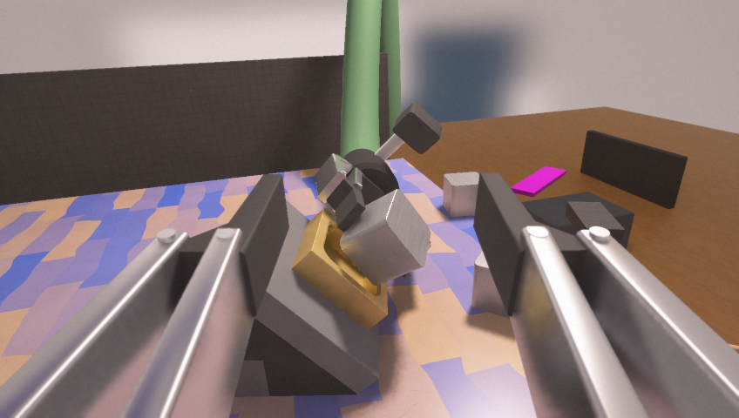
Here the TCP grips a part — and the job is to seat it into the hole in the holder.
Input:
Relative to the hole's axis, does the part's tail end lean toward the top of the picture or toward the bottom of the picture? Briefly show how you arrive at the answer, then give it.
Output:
Leading end at (365, 247)
30 mm back along its center line: (399, 231)
If it were straight, that would be at (396, 220)
The difference has a component of 10.6 px toward the bottom of the picture
At about 1.5 px/mm, that's 10.6 / 1.5 = 7.1 mm
Its tail end leans asin(7.1 / 30) = 14° that way, so its leading end points toward the top of the picture
Answer: down

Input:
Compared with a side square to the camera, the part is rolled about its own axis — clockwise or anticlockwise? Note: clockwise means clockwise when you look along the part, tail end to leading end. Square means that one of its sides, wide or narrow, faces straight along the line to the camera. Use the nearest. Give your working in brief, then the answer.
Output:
Across its leading end, its midline runs from (346, 225) to (382, 268)
Square to the camera, that would run from (352, 220) to (377, 275)
So it's rolled about 27° anticlockwise
Answer: anticlockwise

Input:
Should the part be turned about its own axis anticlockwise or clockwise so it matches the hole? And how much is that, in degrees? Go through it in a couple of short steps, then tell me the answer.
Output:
Across its leading end, its midline runs from (346, 225) to (382, 268)
Matched to the hole, that would run from (346, 225) to (382, 268)
So it's rolled about 0°
Answer: 0 deg

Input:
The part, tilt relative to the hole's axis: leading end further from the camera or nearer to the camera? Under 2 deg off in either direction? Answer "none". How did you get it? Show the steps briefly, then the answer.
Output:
If it were straight, the part would be seen about 69° from end-on
It's seen about 57° from end-on
Its tail end leans 69 - 57 = 12° nearer to the camera, so its leading end points further from the camera
Answer: further

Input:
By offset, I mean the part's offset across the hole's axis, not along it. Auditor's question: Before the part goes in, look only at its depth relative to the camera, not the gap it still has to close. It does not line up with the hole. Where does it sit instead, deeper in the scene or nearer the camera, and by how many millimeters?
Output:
Deeper in the scene, 2.9 mm

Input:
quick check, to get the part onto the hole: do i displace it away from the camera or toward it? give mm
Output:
toward the camera, 2.9 mm

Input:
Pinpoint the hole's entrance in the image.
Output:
(354, 256)

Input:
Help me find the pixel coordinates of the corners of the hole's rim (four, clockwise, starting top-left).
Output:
(331, 219), (378, 260), (378, 298), (324, 252)

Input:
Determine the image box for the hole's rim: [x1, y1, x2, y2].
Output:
[324, 219, 378, 298]

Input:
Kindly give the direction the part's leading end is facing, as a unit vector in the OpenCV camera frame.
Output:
[-0.77, 0.40, 0.49]

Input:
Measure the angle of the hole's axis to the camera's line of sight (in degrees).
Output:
67 deg

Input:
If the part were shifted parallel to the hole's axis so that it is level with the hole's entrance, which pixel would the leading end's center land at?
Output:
(355, 256)
